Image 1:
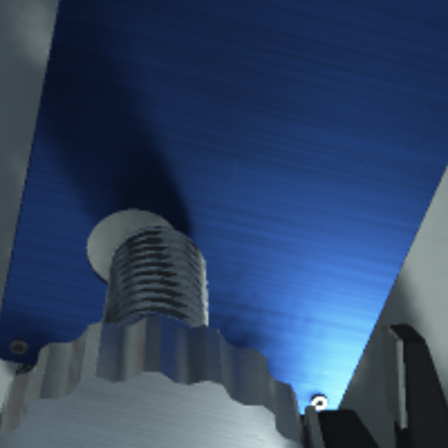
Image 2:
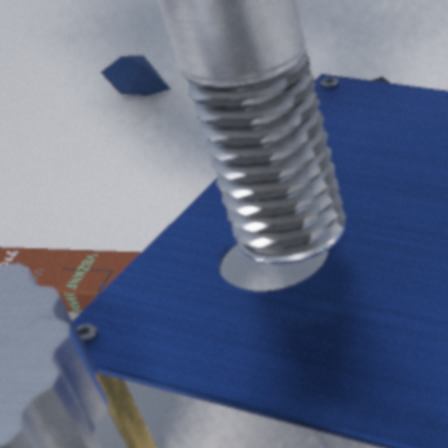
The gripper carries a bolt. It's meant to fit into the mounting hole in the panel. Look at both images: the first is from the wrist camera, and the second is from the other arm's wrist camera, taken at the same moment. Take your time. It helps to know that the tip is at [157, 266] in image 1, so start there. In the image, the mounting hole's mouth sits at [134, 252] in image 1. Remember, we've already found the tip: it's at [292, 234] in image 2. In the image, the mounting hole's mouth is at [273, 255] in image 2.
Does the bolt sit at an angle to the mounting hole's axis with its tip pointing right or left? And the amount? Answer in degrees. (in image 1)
2 deg right
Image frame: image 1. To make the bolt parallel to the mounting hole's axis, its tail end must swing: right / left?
Right
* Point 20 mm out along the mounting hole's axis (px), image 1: [133, 304]
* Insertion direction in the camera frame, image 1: [-0.02, -0.53, 0.85]
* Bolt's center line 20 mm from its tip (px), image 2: [264, 132]
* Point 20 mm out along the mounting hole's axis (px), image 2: [247, 159]
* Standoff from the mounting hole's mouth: 5.2 mm
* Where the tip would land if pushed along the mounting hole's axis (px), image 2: [298, 257]
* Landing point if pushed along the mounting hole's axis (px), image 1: [157, 254]
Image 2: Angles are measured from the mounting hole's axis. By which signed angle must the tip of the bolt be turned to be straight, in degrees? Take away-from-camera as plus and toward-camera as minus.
+2°
